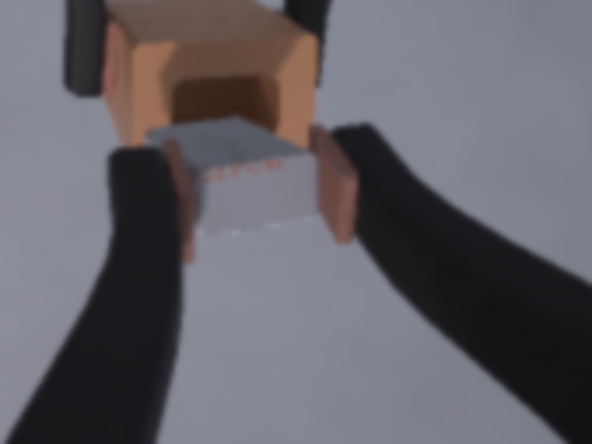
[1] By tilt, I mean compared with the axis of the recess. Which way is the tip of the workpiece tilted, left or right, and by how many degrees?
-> Left, 4.6 degrees
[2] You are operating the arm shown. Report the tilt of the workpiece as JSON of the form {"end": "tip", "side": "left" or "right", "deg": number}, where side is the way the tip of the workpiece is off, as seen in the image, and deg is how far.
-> {"end": "tip", "side": "left", "deg": 4.6}
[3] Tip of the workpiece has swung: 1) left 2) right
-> 1
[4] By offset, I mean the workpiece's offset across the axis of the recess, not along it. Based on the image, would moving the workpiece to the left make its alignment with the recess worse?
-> Yes
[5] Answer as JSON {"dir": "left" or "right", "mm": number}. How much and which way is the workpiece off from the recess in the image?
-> {"dir": "left", "mm": 8.0}
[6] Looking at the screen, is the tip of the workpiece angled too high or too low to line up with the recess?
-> Too low
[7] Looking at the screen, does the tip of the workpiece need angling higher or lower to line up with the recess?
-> Higher
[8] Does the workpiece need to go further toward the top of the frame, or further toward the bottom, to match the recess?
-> Further toward the top
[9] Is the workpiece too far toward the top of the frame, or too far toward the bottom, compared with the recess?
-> Too far toward the bottom
